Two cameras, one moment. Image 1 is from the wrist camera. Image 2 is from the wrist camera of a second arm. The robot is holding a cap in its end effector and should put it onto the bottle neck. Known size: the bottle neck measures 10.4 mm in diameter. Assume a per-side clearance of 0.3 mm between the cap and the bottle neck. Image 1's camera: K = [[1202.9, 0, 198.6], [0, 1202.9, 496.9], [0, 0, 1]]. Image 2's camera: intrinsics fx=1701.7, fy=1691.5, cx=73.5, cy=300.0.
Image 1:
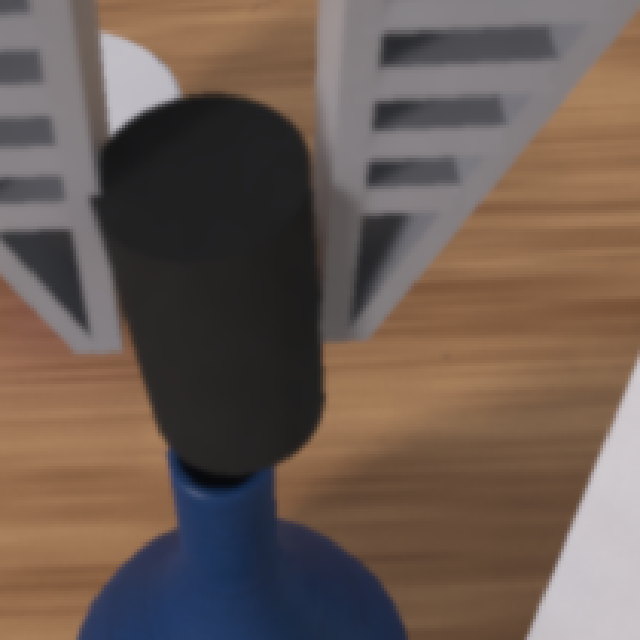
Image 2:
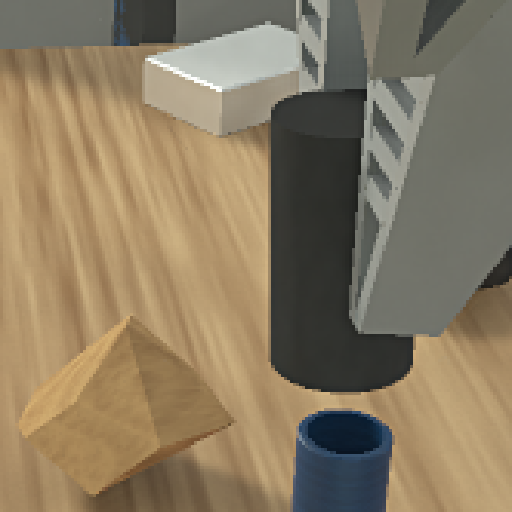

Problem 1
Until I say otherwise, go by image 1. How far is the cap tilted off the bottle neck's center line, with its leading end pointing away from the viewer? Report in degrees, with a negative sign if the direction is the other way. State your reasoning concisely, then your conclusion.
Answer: Leading end at [239, 401]
20 mm back along its center line: [212, 251]
If it were straight, that would be at [228, 239]
The difference has a component of 9.4 px toward the viewer
At about 10.32 px/mm, that's 9.4 / 10.32 = 0.9 mm
Its rear end leans asin(0.9 / 20) = 3° that way, so its leading end points away from the viewer
Final answer: +3
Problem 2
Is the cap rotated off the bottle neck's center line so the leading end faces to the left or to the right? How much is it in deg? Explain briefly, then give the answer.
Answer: Leading end at [239, 401]
20 mm back along its center line: [212, 251]
If it were straight, that would be at [228, 239]
The difference has a component of 16.9 px to the left
At about 13.86 px/mm, that's 16.9 / 13.86 = 1.2 mm
Its rear end leans asin(1.2 / 20) = 3° that way, so its leading end points to the right
Final answer: 3 degrees right
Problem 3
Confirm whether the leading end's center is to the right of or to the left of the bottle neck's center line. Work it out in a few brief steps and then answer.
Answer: Leading end at [239, 401], bottle neck at [220, 451]
Gap along the axis ≈ 10.5 mm
Pushed straight on, it lands at [243, 466]
Its miss has a component of 21.5 px to the right
Scale that way ≈ 10.6 px/mm
Offset = 21.5 / 10.6 = 2.0 mm
Final answer: right
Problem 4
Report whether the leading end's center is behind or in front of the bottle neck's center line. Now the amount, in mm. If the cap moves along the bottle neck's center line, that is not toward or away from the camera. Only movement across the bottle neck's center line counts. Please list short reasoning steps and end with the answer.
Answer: Image 1: leading end at [239, 401], bottle neck at [220, 451]
Image 2: leading end at [341, 361], bottle neck at [345, 432]
Let g be the gap along the axis, d the offset away from image 1's camera, and s the offset to the right in image 1
s ≈ 2.0 mm
In image 1 it looks 4.2 mm out along the axis: 0.55 g + 0.83 d - 0.01 s = 4.2
In image 2 it looks 7.5 mm out along the axis: 0.84 g + 0.18 d - 0.51 s = 7.5
Solving: g = 10.6 mm, d = -1.9 mm
Final answer: 1.9 mm in front
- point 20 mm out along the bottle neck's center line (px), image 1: [208, 315]
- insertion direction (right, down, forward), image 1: [0.07, 0.52, 0.85]
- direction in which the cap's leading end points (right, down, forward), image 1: [0.12, 0.47, 0.87]
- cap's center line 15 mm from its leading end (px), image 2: [344, 231]
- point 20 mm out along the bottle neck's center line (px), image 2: [361, 271]
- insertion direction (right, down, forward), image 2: [-0.01, 0.88, 0.48]
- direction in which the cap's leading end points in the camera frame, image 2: [0.05, 0.90, 0.43]
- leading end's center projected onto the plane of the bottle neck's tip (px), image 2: [333, 444]
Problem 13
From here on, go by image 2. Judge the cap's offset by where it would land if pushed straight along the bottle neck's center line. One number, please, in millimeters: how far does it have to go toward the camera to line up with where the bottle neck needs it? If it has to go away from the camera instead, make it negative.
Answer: -2.5 mm
